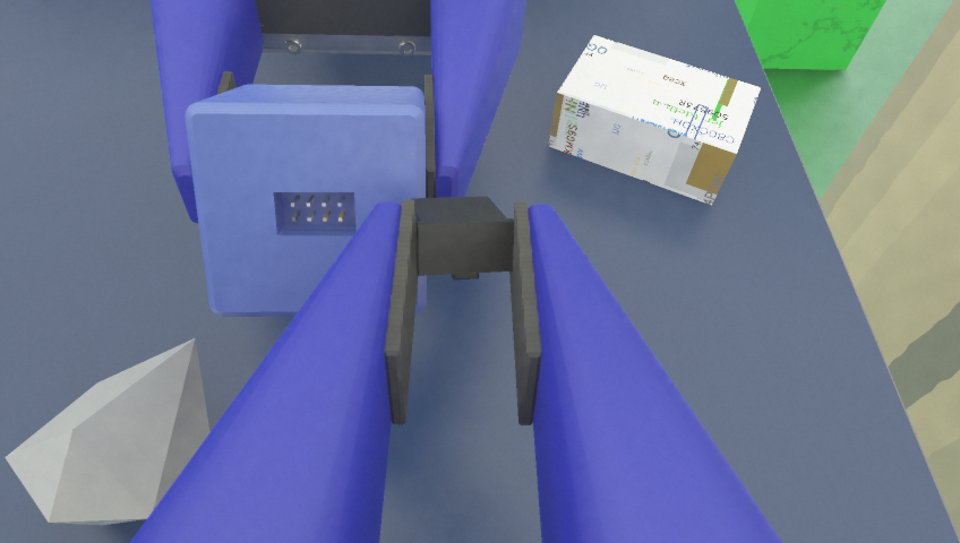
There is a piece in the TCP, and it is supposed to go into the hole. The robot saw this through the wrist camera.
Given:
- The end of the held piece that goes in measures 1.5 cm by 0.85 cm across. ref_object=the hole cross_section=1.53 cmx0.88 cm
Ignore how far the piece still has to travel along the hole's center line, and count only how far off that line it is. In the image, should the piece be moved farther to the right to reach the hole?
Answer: No
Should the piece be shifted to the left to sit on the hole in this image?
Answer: Yes
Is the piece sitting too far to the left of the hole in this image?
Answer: No
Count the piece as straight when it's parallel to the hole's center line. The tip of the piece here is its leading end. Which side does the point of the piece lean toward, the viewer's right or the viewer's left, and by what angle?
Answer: The viewer's left, 7°
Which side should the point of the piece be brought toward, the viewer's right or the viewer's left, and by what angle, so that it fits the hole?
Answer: The viewer's right, 7°
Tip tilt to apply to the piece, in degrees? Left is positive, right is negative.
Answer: -7°
